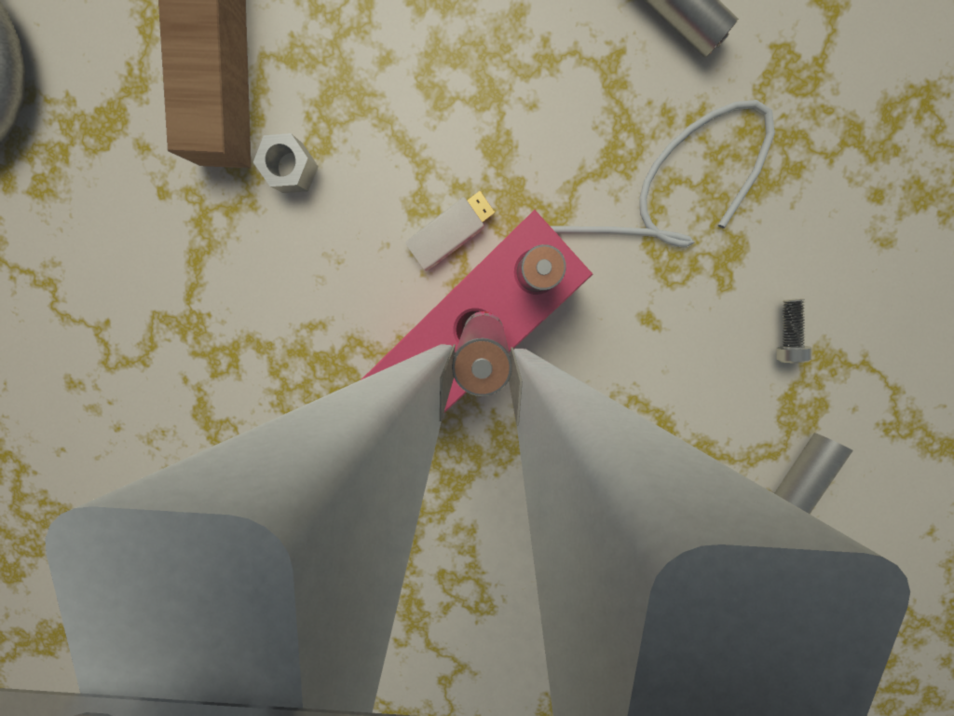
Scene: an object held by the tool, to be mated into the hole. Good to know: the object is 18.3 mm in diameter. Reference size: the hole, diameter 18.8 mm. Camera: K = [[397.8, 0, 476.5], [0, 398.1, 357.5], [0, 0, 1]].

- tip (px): (483, 331)
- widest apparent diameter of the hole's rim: 39 px
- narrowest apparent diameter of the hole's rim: 38 px
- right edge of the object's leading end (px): (503, 331)
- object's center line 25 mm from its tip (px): (483, 341)
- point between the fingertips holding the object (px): (482, 362)
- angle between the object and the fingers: 0°
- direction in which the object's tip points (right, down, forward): [0.03, -0.24, 0.97]
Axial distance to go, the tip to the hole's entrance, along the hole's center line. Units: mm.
Can't tell exactly from nearly end-on: roughly 0 to 17 mm. A side view would settle it.
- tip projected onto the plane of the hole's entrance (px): (484, 329)
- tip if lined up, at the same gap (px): (474, 331)
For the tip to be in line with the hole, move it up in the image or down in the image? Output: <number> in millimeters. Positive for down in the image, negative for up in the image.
0.4
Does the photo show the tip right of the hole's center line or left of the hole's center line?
right
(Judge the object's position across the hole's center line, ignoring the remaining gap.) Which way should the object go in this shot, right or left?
It should go left.
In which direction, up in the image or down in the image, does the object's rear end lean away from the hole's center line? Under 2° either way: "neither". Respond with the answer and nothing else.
down
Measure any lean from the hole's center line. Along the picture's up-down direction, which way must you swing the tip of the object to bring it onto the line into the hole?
Downward
